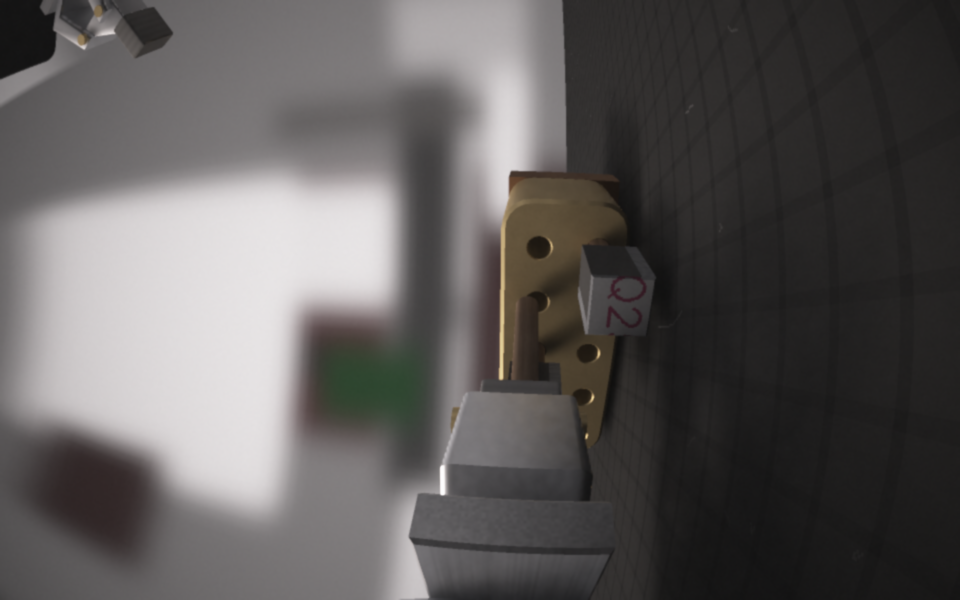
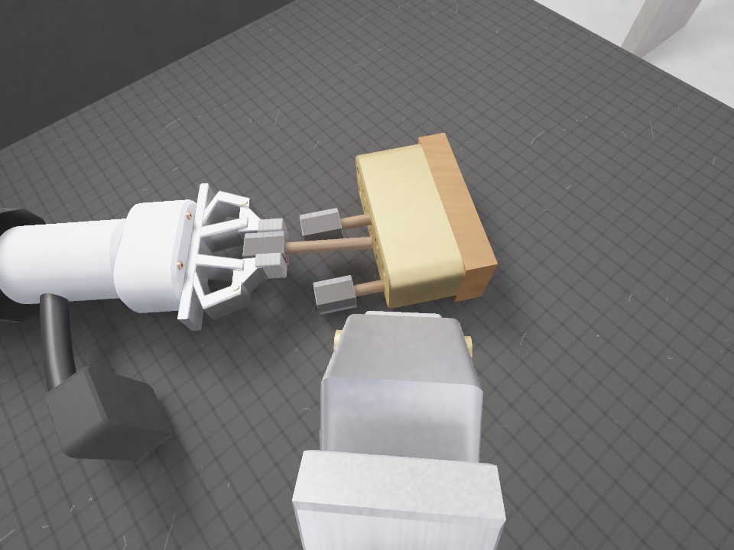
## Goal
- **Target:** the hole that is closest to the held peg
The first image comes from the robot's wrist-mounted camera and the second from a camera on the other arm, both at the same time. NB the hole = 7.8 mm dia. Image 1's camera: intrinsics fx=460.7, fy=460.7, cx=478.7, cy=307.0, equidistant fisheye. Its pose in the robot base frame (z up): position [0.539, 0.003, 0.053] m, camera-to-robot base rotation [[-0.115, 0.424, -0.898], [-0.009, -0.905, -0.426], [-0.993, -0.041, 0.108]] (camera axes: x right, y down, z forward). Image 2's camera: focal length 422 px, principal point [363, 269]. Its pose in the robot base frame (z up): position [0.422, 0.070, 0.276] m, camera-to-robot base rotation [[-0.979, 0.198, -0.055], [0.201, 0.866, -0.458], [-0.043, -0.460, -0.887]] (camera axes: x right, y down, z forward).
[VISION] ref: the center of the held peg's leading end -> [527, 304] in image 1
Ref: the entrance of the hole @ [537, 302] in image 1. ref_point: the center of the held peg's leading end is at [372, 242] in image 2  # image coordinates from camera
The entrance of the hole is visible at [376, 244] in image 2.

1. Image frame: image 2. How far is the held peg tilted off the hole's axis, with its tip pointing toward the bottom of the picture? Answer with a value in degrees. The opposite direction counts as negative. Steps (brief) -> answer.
Tip at [372, 242]
50 mm back along its center line: [292, 248]
If it were straight, that would be at [292, 258]
The difference has a component of 10.5 px toward the top of the picture
At about 1.64 px/mm, that's 10.5 / 1.64 = 6.4 mm
Its tail end leans asin(6.4 / 50) = 7° that way, so its tip points toward the bottom of the picture
Answer: +7
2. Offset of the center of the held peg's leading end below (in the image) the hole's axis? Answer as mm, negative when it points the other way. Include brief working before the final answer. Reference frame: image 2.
Tip at [372, 242], hole at [376, 244]
Gap along the axis ≈ 2.4 mm
Pushed straight in, it lands at [376, 241]
Its miss has a component of 2.4 px toward the top of the picture
Scale that way ≈ 1.62 px/mm
Offset = 2.4 / 1.62 = 1.5 mm
Answer: -1.5
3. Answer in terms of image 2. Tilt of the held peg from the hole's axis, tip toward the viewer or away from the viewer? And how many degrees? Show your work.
If it were straight, the held peg would be seen about 85° from end-on
It's seen about 90° from end-on
Its tail end leans 90 - 85 = 5° away from the viewer, so its tip points toward the viewer
Answer: 5 deg toward
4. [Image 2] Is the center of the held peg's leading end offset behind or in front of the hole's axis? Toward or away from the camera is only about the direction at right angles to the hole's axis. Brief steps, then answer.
Image 2: tip at [372, 242], hole at [376, 244]
Image 1: tip at [527, 304], hole at [537, 302]
Let g be the gap along the axis, d the offset away from image 2's camera, and s the offset downward in image 2
s ≈ -1.5 mm
In image 2 it looks 2.1 mm out along the axis: 1.0 g + 0.1 d = 2.1
In image 1 it looks -3.3 mm across the axis (right is positive): 0.84 d + 0.54 s = -3.3
Solving: g = 2.4 mm, d = -3.0 mm
Answer: In front
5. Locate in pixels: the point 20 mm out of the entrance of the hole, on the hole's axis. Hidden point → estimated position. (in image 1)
[536, 329]
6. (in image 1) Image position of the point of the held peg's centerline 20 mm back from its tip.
[526, 341]
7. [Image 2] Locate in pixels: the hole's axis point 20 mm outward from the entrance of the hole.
[345, 250]
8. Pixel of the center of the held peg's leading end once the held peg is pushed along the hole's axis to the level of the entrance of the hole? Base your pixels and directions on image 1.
[527, 301]
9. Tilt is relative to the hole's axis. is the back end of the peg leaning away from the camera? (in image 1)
yes
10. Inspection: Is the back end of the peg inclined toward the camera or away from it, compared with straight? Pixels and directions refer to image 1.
The back end is inclined 9° away from the camera.
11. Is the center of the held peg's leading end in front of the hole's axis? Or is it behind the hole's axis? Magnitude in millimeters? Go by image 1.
0.3 mm in front
